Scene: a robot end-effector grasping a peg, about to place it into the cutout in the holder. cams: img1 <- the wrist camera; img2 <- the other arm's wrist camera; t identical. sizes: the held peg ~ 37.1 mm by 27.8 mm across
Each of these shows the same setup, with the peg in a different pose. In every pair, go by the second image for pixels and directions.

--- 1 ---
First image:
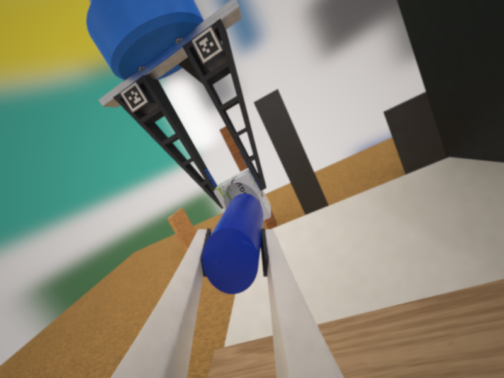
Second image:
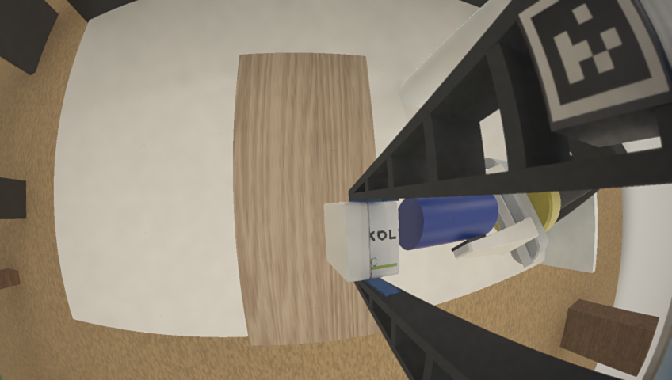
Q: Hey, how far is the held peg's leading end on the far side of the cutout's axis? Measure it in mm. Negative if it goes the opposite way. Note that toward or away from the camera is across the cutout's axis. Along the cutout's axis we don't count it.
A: 4

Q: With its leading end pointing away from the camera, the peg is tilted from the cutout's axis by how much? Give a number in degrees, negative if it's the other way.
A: 2

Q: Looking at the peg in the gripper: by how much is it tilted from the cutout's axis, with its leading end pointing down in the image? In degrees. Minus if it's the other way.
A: 0
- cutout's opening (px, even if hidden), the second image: [379, 233]
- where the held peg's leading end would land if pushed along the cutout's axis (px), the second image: [376, 227]
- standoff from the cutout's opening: 19 mm

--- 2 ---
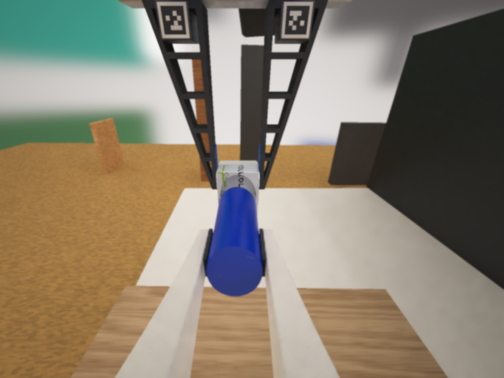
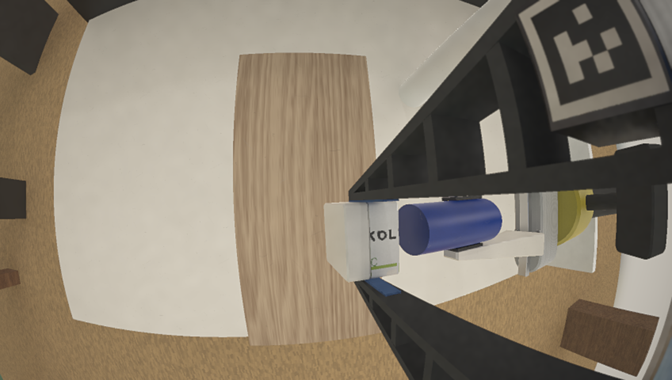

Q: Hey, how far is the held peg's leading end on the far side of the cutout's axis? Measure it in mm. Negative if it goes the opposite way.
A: 0

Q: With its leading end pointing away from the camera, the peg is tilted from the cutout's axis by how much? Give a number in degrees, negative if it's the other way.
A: 0

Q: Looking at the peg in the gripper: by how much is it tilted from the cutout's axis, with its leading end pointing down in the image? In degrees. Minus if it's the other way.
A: 0
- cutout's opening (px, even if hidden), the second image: [379, 233]
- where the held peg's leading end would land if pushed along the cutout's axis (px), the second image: [379, 233]
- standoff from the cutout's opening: 18 mm
